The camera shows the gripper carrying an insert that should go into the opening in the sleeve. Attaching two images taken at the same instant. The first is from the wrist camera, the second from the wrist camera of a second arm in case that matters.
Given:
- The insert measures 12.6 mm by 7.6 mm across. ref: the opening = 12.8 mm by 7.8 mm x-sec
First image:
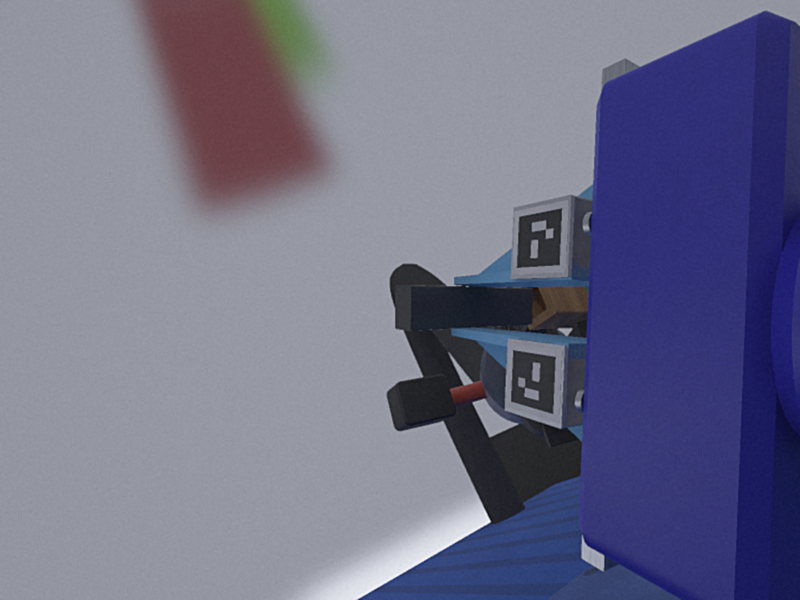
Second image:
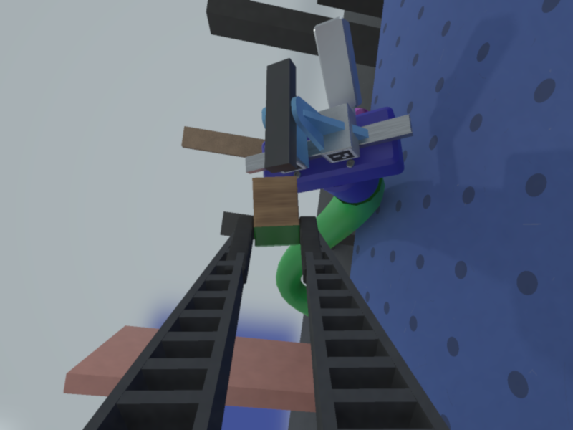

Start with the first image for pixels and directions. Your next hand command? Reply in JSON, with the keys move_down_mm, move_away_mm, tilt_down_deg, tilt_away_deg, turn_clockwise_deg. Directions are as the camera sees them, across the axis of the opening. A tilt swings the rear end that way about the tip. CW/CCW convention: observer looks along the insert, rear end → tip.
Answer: {"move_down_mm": -2.8, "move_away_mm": 0.9, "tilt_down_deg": -1, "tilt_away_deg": 6, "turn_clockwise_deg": -30}
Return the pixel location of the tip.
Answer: (523, 306)
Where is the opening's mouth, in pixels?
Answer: (533, 298)
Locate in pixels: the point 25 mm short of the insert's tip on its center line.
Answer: (471, 306)
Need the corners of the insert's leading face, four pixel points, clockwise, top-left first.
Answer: (515, 287), (532, 287), (532, 324), (514, 323)
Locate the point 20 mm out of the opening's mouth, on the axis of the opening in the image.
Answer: (489, 297)
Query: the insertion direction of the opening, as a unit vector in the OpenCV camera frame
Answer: [0.87, 0.01, 0.49]
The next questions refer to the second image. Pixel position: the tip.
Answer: (280, 168)
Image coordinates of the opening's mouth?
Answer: (274, 180)
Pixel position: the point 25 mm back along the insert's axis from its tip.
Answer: (280, 117)
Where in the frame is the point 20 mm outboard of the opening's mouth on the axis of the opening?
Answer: (272, 137)
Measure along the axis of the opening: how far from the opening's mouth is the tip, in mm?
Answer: 5.4 mm
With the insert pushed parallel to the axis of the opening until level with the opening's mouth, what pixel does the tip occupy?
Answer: (280, 180)
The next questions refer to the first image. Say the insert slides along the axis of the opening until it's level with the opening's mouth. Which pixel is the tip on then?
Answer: (534, 306)
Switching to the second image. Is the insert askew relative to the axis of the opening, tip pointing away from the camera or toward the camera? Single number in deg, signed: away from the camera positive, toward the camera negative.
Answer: -5
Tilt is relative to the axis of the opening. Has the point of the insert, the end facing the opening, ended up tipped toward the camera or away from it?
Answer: Toward the camera
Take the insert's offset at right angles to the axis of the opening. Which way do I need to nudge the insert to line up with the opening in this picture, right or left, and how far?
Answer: Left, 2.9 mm
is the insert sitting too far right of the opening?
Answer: yes
